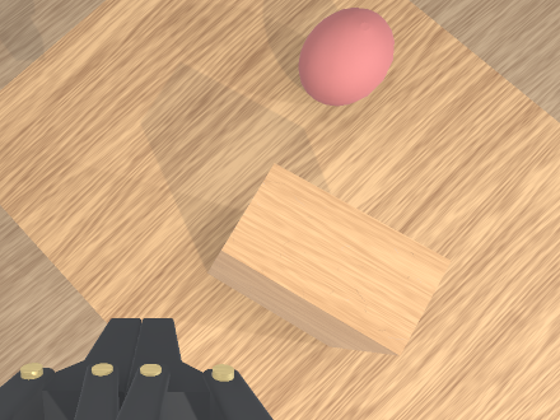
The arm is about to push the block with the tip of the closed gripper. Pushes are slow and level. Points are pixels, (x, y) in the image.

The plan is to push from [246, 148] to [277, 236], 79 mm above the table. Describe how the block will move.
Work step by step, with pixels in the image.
In the image, it goes mostly down.
The center of mass is at [306, 268]. Projected to the push's height, it's at [330, 257].
The push's line passes left of the center of mass.
Pushing down, left of the center of mass, turns it counterclockwise.
Answer: It slides, and turns counterclockwise by about 15° (seen from above).
